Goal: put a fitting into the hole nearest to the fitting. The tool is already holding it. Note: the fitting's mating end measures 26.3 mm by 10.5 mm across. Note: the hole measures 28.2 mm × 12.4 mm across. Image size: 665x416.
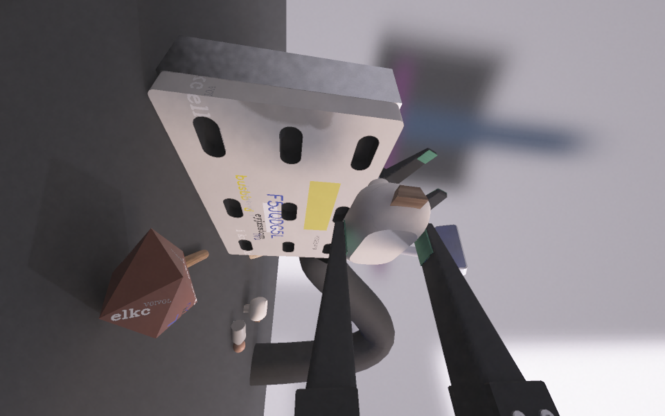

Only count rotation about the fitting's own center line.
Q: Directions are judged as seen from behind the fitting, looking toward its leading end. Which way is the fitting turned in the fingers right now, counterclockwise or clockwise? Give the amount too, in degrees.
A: Clockwise, 8 degrees
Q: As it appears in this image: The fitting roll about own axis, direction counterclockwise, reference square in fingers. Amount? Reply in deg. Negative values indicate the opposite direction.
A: -8
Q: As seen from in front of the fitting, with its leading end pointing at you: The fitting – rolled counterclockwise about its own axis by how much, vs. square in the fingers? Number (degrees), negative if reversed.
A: +8
